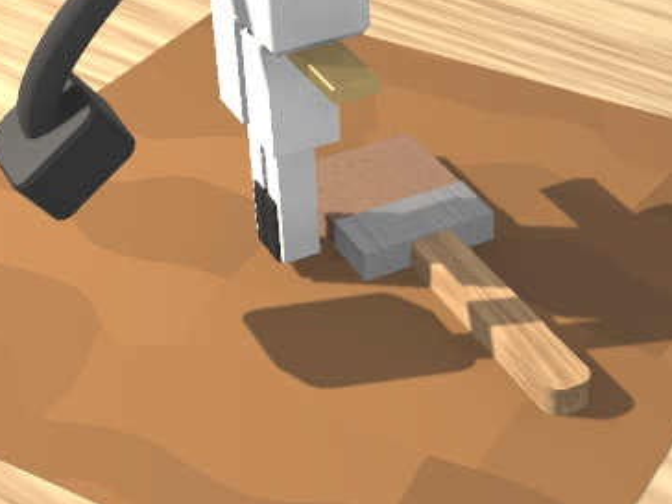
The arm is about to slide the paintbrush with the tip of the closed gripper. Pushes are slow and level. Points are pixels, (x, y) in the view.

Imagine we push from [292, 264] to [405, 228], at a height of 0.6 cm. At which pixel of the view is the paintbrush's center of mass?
[424, 240]

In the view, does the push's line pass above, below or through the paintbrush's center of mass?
Above it

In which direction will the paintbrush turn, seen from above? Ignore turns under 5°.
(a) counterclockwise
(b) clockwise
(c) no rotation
b
